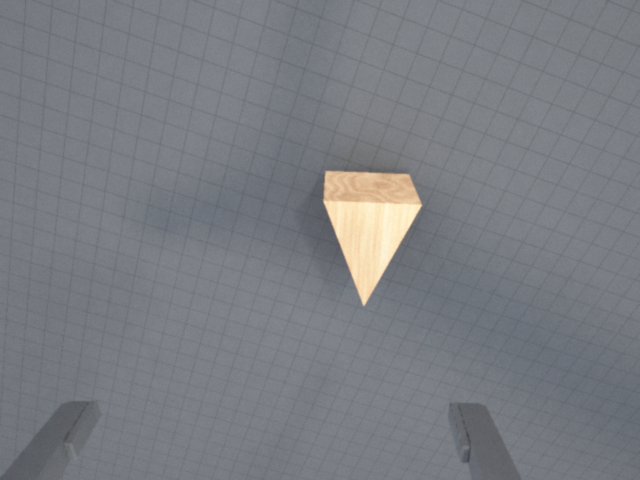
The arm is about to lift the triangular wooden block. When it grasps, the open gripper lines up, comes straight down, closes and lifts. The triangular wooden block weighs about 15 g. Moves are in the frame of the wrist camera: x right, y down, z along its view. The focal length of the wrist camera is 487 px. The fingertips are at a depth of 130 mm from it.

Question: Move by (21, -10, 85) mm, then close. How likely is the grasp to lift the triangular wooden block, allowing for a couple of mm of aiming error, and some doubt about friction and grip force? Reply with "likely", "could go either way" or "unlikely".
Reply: unlikely

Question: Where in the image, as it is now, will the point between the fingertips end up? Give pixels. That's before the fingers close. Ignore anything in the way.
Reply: (339, 318)
